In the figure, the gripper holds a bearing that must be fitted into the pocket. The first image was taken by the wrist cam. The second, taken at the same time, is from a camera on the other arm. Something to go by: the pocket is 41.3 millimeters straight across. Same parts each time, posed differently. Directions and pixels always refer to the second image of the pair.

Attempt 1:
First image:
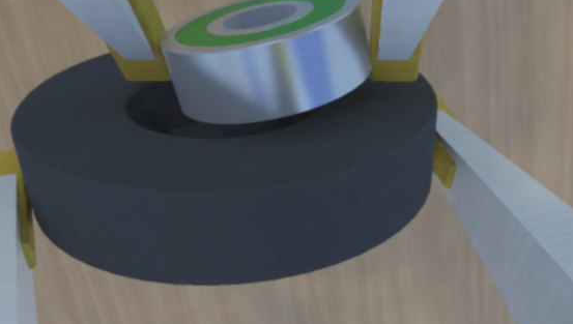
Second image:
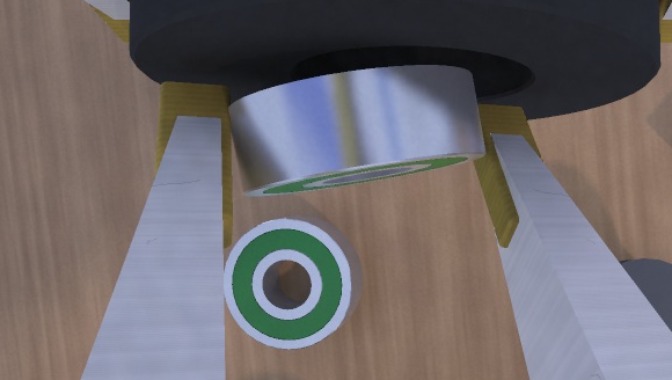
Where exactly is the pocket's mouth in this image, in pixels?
(414, 80)
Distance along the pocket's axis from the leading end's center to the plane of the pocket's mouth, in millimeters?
4 mm

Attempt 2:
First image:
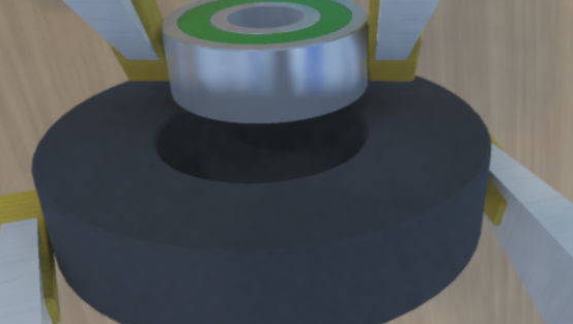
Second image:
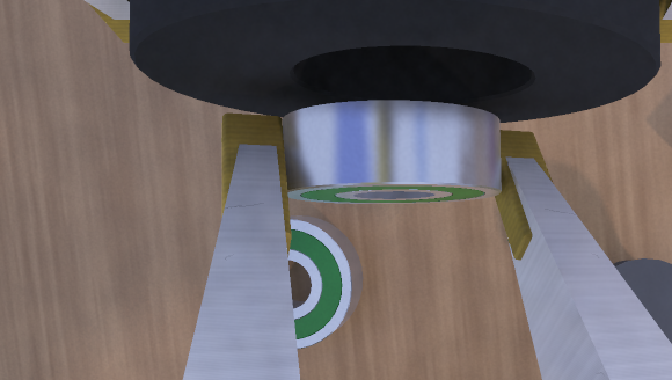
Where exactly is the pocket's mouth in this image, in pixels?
(414, 80)
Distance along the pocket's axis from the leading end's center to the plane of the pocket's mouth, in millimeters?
6 mm

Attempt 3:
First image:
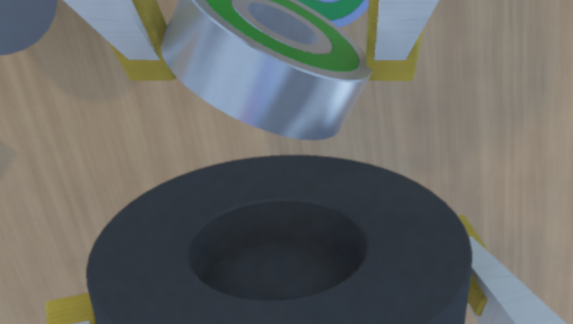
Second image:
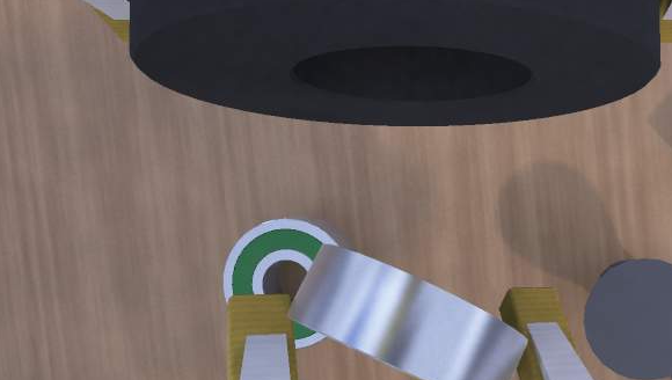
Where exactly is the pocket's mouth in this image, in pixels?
(414, 80)
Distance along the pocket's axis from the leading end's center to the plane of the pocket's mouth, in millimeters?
38 mm

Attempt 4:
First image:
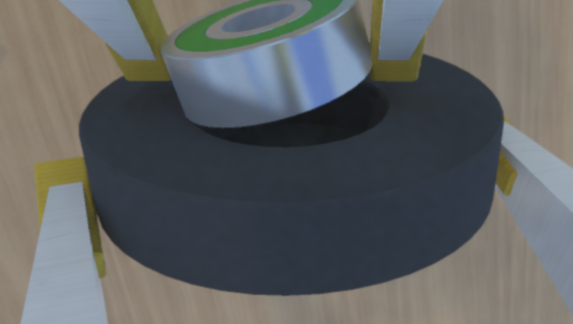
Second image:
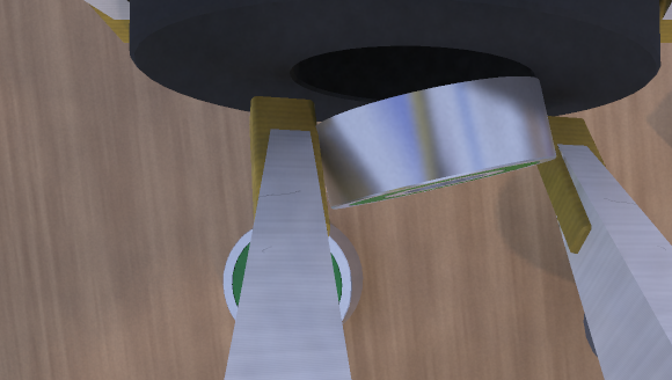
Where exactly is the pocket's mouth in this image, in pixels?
(414, 80)
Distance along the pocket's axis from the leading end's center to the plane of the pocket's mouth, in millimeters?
5 mm

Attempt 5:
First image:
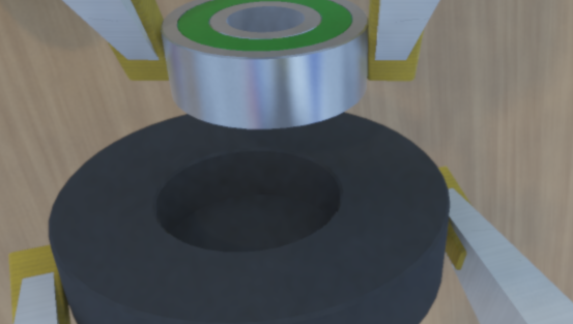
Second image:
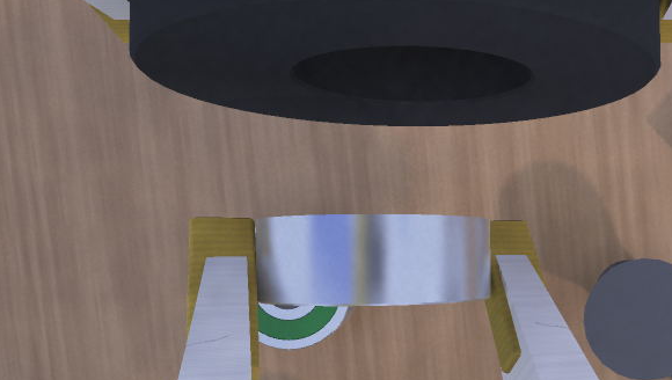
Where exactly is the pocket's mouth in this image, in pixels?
(414, 80)
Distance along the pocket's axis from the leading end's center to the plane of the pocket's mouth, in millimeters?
25 mm

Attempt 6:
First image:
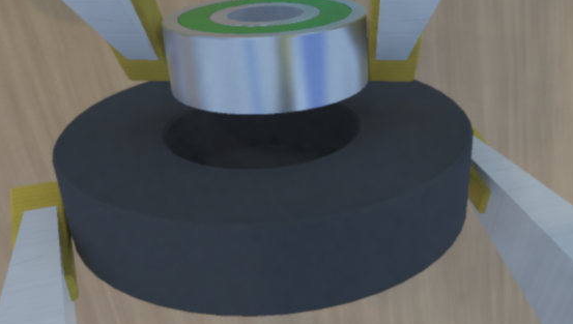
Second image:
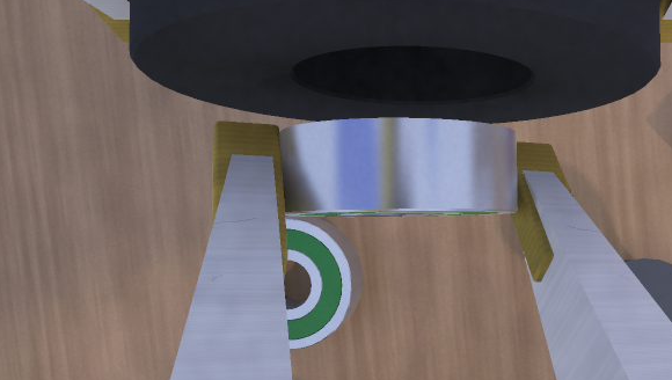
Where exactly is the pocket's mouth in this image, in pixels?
(414, 80)
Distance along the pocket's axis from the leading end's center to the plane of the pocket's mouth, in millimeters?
10 mm
